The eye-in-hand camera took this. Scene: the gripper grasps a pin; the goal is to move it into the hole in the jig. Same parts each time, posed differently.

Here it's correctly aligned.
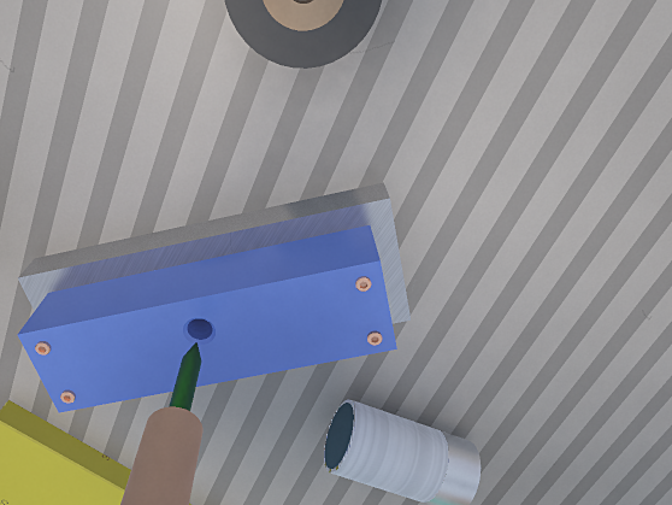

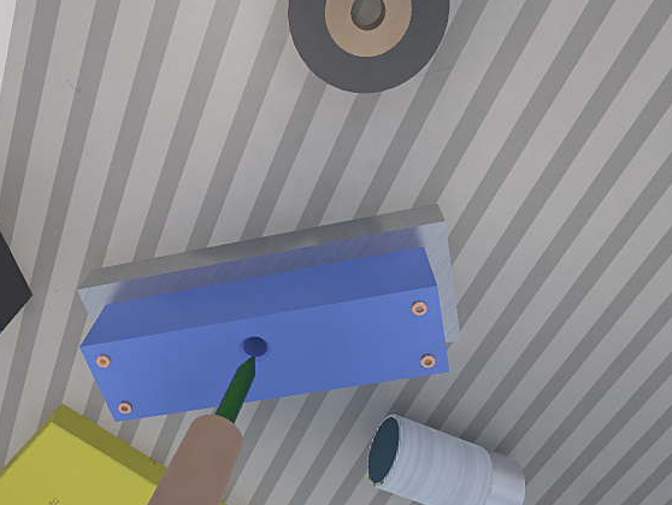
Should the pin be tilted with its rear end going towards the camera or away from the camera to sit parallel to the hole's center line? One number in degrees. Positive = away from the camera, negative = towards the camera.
2
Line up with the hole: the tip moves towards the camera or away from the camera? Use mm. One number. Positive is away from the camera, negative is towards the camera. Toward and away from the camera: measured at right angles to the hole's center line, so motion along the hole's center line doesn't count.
3.5
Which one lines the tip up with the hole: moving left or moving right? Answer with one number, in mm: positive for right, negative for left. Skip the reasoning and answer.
-0.1
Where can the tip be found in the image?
(253, 356)
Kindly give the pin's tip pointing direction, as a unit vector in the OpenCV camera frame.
[0.20, -0.39, 0.90]
